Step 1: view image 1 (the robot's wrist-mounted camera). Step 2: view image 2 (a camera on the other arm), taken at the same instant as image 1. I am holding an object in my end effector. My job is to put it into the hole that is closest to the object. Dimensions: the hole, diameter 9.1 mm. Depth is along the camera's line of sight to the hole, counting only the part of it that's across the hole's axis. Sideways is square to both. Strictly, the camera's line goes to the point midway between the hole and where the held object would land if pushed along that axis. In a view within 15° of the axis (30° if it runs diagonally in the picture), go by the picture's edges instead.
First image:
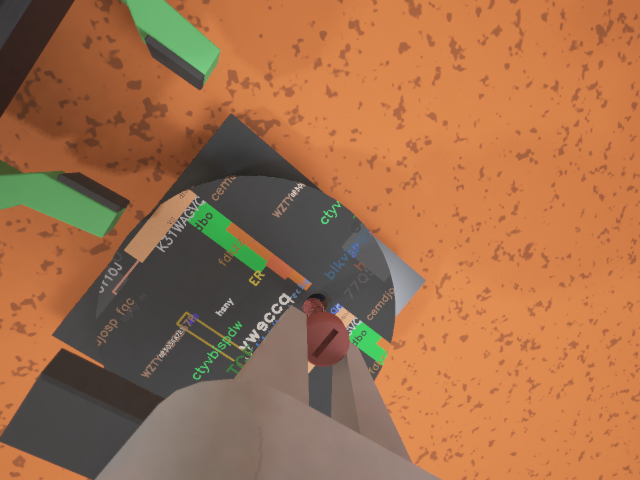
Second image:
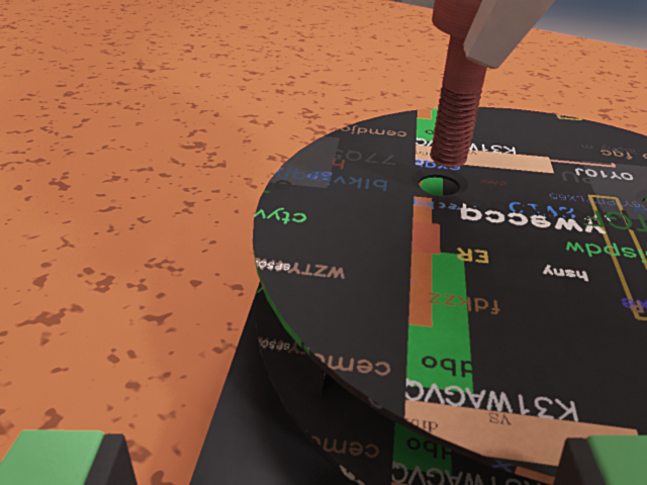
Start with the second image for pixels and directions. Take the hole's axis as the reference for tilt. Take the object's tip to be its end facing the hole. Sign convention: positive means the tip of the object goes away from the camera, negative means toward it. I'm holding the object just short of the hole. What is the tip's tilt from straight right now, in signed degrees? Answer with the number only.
6
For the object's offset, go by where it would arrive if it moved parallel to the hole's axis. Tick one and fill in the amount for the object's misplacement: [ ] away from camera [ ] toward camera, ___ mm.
Toward camera, 3.7 mm
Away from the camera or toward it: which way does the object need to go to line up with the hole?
away
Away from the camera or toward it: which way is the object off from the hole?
toward
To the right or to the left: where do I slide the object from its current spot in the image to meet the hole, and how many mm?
To the left, 0.9 mm
